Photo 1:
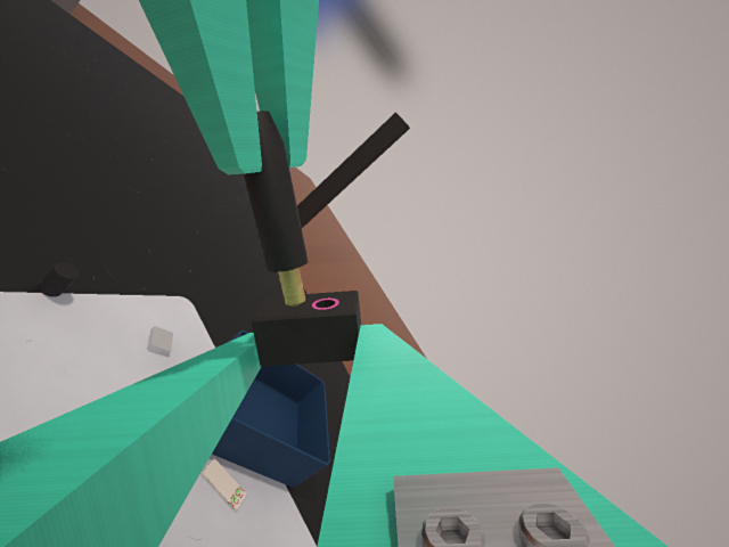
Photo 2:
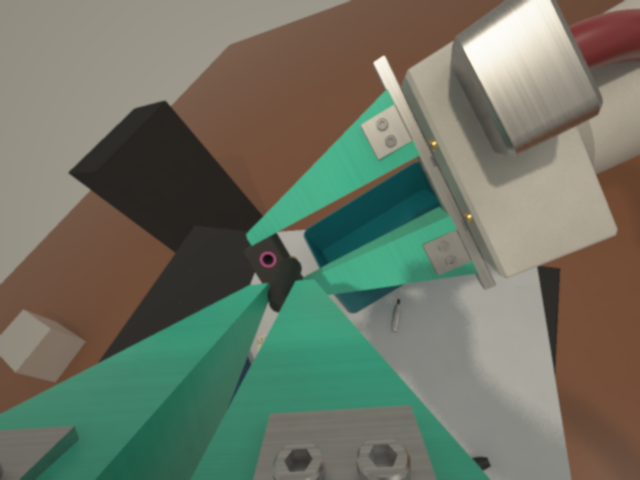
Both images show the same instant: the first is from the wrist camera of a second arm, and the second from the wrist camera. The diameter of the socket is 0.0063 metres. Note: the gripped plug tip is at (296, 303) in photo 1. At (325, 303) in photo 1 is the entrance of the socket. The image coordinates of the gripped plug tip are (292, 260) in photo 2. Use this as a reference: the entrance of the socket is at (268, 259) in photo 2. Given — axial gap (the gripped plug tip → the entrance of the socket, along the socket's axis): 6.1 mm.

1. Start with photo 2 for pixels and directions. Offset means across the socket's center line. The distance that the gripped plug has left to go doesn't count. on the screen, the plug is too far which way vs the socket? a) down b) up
b
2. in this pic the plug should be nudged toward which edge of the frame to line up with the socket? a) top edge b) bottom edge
b
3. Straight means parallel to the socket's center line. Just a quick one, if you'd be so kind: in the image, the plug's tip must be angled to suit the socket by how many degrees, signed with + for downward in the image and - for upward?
+4°
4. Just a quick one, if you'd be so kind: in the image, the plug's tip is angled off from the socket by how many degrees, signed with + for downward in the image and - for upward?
-4°
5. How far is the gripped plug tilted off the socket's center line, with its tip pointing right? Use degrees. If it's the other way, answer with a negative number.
-1
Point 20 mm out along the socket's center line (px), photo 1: (317, 240)
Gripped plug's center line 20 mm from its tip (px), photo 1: (280, 231)
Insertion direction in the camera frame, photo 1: [0.08, 0.94, 0.33]
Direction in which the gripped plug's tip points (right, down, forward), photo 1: [0.14, 0.94, 0.31]
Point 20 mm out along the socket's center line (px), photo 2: (259, 270)
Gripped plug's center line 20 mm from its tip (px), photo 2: (288, 275)
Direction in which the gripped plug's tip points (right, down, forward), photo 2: [0.02, -0.26, 0.97]
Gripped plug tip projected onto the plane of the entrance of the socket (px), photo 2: (294, 257)
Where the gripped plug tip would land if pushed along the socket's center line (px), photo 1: (299, 323)
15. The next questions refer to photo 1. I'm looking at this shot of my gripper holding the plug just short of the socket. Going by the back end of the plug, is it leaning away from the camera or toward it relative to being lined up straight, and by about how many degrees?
Away from the camera, 2°
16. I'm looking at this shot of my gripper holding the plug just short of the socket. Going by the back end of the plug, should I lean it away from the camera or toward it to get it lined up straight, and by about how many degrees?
Toward the camera, 2°
